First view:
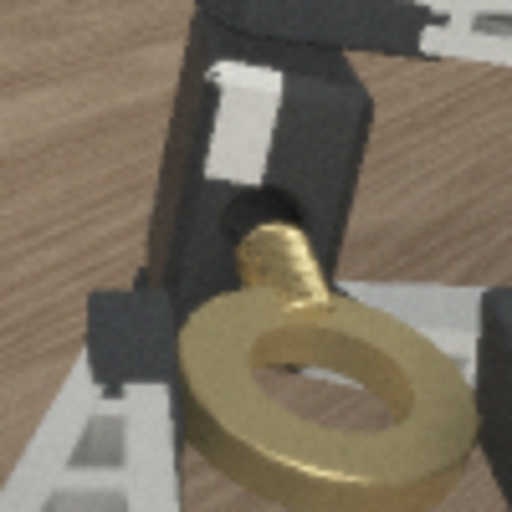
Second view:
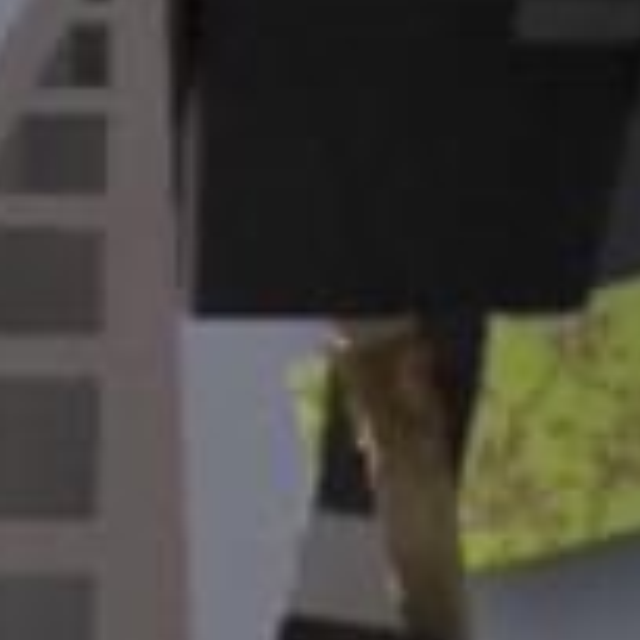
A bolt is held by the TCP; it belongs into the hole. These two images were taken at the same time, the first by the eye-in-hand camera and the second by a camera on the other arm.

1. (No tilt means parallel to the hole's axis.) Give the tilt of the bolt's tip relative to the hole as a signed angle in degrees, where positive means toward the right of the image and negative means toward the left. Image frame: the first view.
-3°

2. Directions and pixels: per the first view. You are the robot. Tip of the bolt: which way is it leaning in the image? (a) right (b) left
b

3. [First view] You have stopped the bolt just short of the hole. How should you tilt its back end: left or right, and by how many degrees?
Left, 3°

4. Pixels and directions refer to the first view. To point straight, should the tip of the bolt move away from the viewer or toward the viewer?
away

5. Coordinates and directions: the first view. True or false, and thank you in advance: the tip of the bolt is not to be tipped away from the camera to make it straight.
False
